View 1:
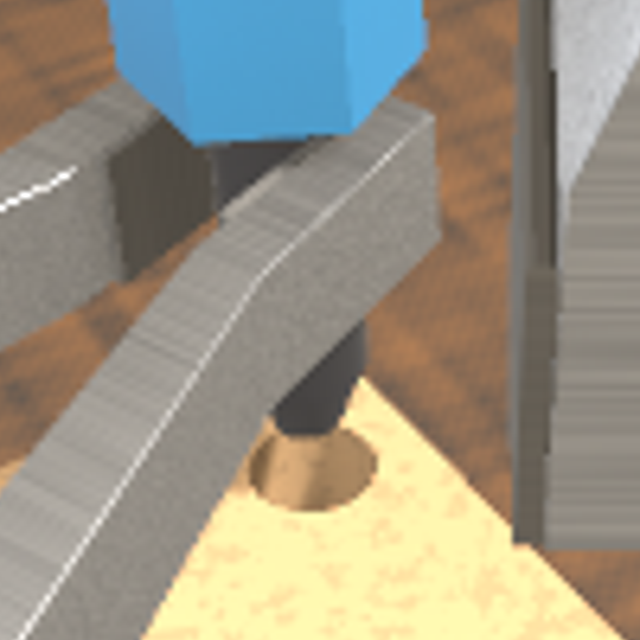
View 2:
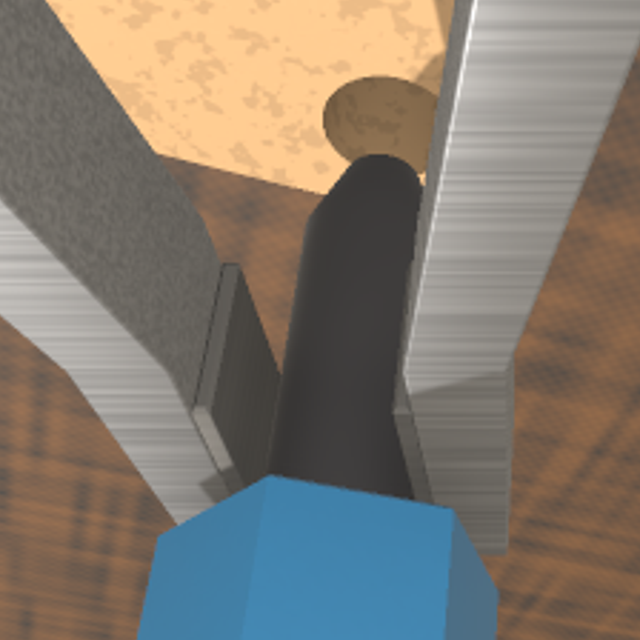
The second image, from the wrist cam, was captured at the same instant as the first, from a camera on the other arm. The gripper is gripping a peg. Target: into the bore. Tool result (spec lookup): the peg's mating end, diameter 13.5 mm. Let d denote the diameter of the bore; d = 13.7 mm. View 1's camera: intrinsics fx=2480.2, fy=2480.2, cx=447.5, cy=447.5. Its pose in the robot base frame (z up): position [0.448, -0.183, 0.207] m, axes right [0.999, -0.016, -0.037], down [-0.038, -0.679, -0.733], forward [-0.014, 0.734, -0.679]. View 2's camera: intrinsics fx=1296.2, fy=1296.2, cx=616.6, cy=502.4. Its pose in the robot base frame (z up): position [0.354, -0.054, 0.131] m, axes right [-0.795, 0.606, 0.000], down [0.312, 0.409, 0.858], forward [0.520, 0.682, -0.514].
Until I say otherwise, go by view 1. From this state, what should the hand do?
It's lined up and straight, so guide it straight in.
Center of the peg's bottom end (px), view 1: (307, 415)
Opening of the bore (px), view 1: (312, 467)
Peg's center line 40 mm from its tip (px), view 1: (275, 93)
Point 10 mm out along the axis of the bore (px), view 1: (305, 396)
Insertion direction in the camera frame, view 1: [0.04, 0.73, 0.68]
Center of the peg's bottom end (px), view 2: (383, 181)
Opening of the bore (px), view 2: (389, 128)
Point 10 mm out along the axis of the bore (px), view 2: (380, 200)
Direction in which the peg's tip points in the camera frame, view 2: [0.00, -0.86, 0.51]
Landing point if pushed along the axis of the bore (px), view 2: (389, 129)
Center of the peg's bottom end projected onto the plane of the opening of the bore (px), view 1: (313, 467)
